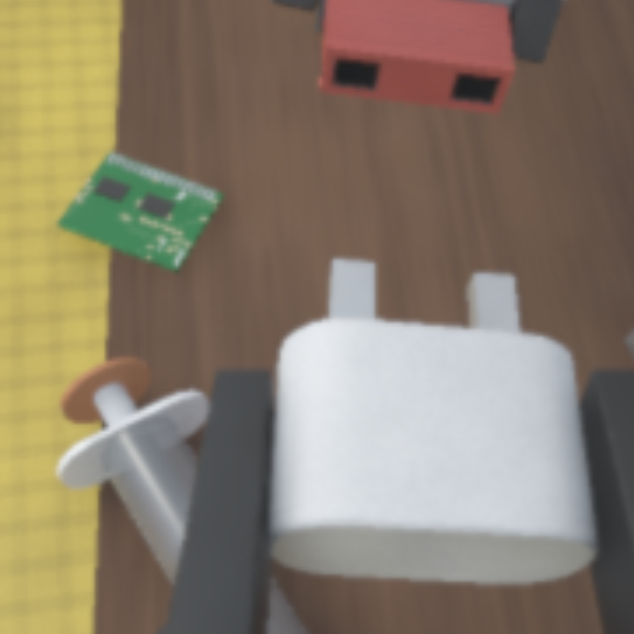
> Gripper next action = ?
It's lined up and straight, so slide it straight in.
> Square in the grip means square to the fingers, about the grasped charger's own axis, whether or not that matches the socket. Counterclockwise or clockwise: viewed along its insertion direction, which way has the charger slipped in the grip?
It has slipped clockwise in the grip.
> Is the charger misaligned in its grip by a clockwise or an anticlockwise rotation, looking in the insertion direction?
Clockwise
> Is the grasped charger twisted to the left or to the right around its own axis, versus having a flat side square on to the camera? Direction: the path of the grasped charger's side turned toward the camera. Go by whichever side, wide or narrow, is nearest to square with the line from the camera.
right
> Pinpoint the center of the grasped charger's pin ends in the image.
x=421, y=273
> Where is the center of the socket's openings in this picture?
x=415, y=81
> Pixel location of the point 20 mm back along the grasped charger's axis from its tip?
x=425, y=384
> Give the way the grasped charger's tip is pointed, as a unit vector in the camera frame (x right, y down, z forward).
[0.02, -0.89, 0.46]
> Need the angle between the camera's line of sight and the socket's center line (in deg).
39
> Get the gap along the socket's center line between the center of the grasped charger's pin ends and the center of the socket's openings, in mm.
43.4
